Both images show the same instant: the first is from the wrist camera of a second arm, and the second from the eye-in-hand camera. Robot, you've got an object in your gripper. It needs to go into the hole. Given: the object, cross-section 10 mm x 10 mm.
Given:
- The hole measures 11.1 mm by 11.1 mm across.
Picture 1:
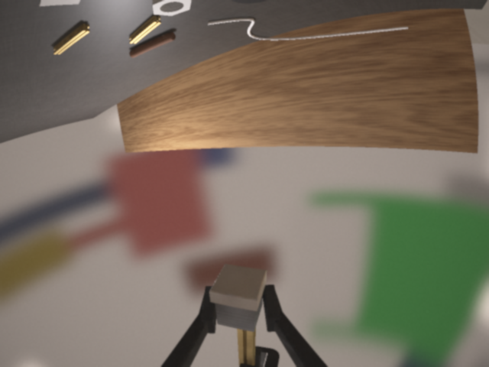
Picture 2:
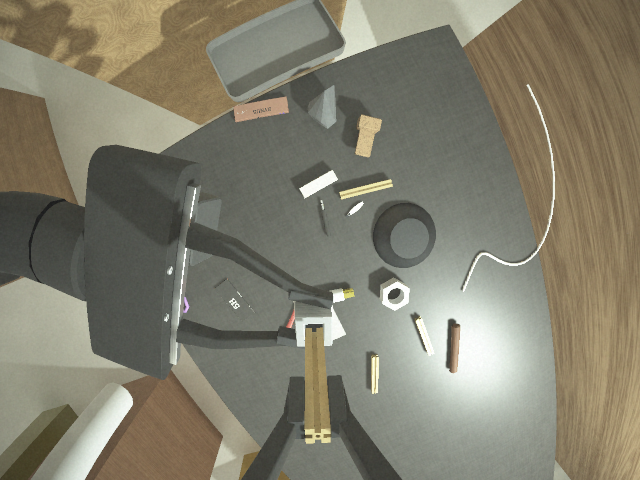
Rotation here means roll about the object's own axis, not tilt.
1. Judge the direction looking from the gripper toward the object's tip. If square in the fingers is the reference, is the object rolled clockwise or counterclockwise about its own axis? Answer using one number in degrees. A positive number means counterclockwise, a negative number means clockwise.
0

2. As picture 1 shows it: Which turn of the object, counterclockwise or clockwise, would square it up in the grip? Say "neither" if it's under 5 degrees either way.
neither
